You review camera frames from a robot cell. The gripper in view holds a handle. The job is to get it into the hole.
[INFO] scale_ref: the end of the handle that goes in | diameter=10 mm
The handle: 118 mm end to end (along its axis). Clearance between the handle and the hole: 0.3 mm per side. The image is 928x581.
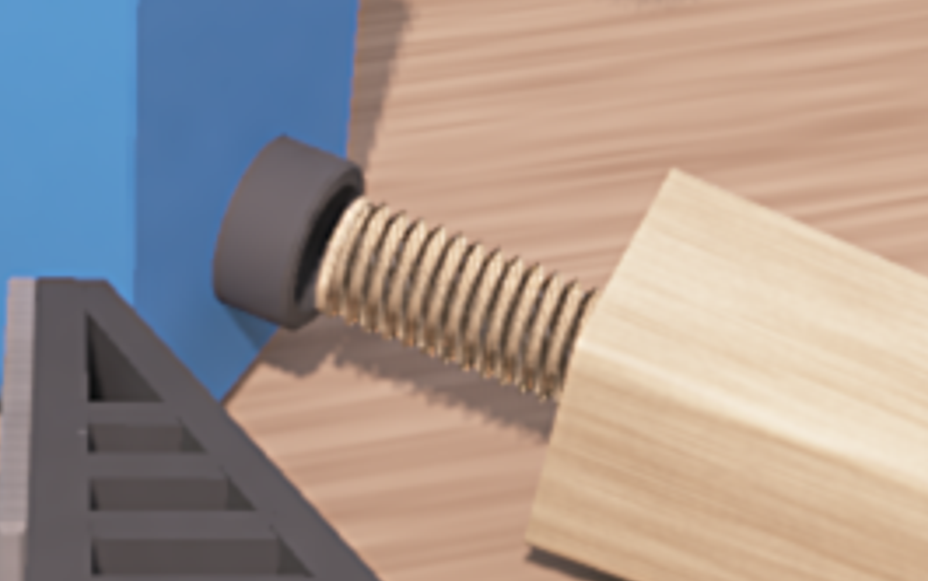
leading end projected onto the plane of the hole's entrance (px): (327, 248)
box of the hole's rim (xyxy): [294, 183, 359, 312]
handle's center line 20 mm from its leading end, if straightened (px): (577, 347)
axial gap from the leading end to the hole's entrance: 1 mm
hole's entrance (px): (327, 248)
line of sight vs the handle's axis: 78°
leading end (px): (340, 253)
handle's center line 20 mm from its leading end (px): (581, 348)
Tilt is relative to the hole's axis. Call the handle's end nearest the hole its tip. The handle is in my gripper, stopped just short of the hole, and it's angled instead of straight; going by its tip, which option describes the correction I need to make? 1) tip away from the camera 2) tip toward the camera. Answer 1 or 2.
1
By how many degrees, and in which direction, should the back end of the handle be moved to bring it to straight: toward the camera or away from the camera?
6°, toward the camera
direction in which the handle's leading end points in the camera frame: [-0.91, -0.36, 0.21]
